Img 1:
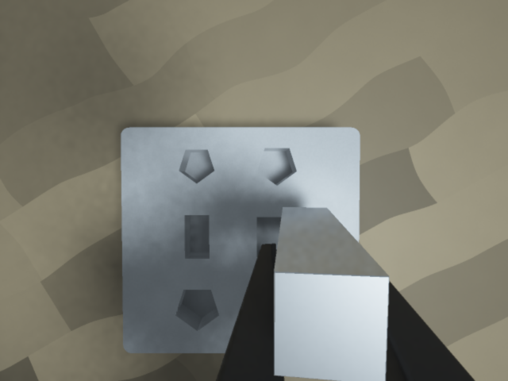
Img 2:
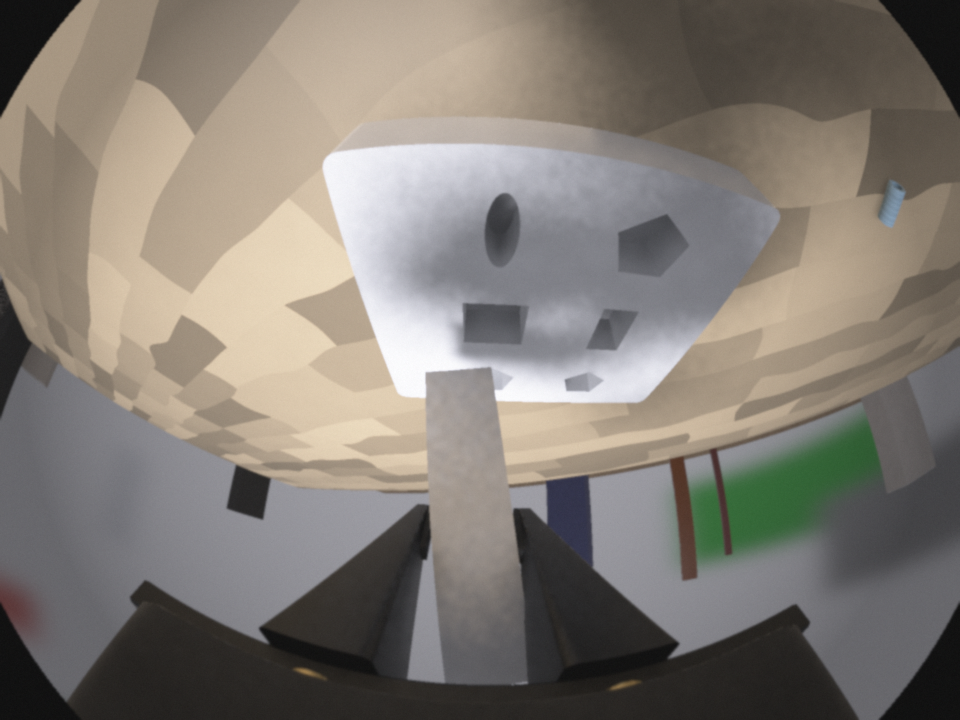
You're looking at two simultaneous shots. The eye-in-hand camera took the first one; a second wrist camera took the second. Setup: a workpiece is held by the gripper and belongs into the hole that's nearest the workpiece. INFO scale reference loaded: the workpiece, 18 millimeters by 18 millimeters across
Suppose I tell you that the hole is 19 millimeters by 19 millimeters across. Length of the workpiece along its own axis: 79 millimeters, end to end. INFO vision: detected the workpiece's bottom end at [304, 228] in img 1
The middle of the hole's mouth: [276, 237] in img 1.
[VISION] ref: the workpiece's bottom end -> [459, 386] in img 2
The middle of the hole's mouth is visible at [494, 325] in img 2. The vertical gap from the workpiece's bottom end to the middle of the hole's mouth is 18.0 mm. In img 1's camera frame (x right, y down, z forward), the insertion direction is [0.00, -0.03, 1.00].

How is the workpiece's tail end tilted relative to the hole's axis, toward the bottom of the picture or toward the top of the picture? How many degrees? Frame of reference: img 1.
Down, 3 deg
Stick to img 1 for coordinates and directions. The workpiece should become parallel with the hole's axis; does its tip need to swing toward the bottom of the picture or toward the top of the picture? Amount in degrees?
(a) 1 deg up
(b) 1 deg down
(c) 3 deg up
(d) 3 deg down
d
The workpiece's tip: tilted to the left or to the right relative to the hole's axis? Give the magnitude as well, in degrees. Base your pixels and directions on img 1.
Right, 8 deg
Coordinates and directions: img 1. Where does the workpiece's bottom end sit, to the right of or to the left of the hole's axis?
Right
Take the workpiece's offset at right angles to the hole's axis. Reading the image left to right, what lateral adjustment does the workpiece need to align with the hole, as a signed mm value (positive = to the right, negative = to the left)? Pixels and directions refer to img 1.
-9.7 mm
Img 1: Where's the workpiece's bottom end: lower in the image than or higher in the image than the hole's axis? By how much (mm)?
Higher, 6.7 mm
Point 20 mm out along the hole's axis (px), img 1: [281, 245]
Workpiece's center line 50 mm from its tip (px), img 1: [314, 269]
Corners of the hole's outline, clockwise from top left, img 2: [462, 303], [529, 305], [521, 344], [463, 342]
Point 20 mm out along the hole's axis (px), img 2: [493, 382]
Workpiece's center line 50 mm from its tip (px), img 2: [475, 565]
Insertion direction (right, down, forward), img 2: [0.03, -0.84, 0.54]
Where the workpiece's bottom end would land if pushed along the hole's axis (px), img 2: [462, 337]
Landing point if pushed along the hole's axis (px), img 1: [297, 223]
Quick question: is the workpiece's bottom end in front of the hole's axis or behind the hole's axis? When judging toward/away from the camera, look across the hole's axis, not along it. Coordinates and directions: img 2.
Behind
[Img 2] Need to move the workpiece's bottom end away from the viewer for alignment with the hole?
No
